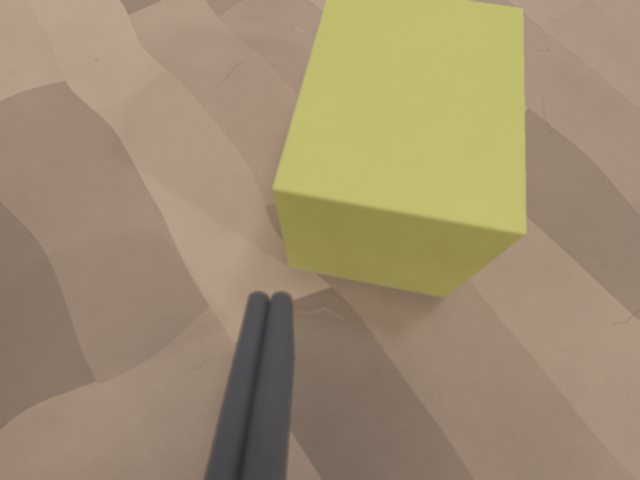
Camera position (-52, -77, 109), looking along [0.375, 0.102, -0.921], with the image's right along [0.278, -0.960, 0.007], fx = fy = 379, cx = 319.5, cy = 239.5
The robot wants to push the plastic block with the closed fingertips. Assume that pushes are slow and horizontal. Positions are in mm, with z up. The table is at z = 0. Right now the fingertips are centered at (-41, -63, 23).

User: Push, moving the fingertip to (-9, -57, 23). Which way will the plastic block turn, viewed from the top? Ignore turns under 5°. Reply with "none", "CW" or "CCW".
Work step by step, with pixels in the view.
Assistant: The push goes from (272, 330) to (290, 199).
In the view, it goes mostly up.
The center of mass is at (393, 152).
The push's line passes left of the center of mass.
Pushing up, left of the center of mass, turns it clockwise.
Answer: CW
